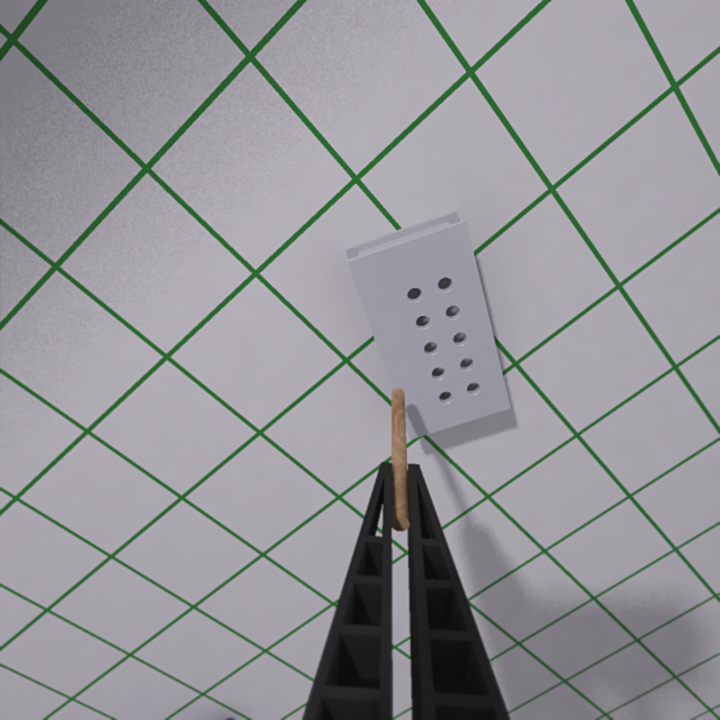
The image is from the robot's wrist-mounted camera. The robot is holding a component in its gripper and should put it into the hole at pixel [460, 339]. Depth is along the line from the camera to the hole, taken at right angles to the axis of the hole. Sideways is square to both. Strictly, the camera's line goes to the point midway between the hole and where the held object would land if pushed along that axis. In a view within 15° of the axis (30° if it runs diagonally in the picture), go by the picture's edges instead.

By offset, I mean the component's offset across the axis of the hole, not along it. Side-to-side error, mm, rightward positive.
-25 mm
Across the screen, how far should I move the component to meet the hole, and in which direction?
25 mm to the right
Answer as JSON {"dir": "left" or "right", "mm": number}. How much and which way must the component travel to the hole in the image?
{"dir": "right", "mm": 25}
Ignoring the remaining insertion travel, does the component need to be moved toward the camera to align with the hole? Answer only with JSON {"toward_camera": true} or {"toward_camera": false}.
{"toward_camera": true}
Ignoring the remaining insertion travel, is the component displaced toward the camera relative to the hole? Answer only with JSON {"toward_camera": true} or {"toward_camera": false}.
{"toward_camera": false}
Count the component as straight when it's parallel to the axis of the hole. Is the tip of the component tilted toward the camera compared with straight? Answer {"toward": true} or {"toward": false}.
{"toward": false}
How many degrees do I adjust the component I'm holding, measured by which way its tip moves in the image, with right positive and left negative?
-6°
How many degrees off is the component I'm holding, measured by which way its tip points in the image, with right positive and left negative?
6°
